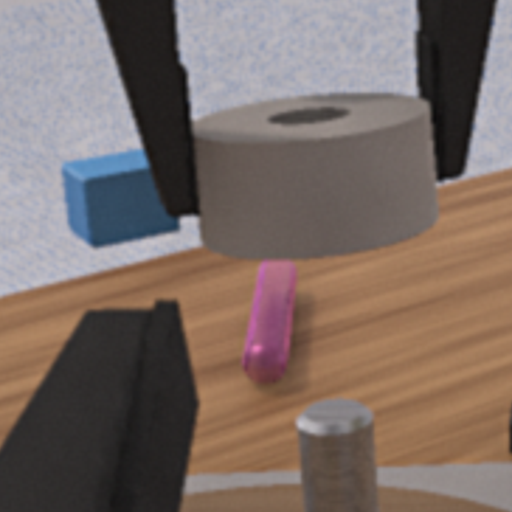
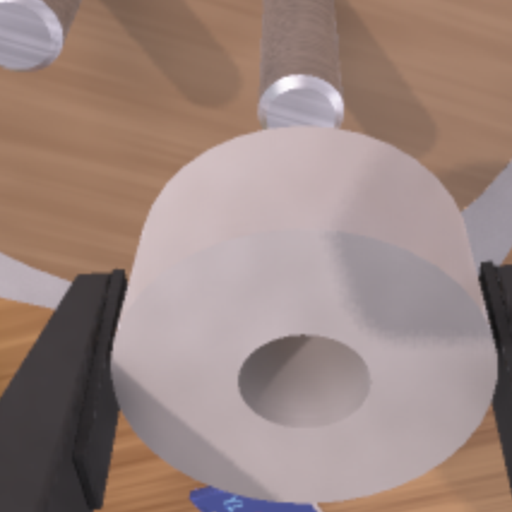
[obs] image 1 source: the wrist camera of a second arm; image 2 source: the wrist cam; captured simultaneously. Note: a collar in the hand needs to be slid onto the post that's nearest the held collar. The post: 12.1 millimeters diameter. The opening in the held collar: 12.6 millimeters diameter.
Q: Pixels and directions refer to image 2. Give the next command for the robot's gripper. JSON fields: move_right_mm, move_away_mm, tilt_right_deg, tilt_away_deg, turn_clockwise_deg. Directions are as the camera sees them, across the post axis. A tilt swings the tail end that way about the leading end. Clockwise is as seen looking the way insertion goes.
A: {"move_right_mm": -0.1, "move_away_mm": 0.2, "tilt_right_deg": 1, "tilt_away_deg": 4, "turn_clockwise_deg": 0}
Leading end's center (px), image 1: (320, 227)
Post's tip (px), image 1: (334, 411)
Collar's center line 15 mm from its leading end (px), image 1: (310, 131)
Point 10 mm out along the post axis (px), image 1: (330, 352)
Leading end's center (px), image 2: (304, 267)
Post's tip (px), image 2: (301, 117)
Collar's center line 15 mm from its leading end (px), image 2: (304, 364)
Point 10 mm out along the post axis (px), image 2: (302, 159)
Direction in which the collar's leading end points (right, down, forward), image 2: [0.00, -0.57, 0.82]
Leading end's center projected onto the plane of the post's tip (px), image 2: (301, 116)
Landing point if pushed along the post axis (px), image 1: (334, 410)
